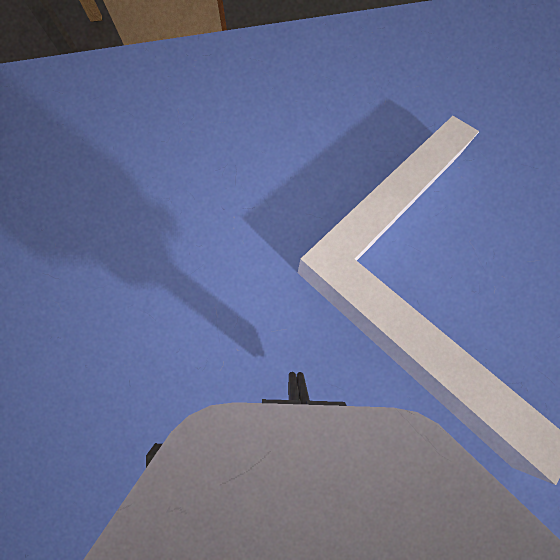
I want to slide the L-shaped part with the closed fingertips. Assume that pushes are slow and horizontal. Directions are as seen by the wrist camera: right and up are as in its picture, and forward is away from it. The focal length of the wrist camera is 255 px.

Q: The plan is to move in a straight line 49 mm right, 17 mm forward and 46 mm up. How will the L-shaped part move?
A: It slides along with almost no turn.
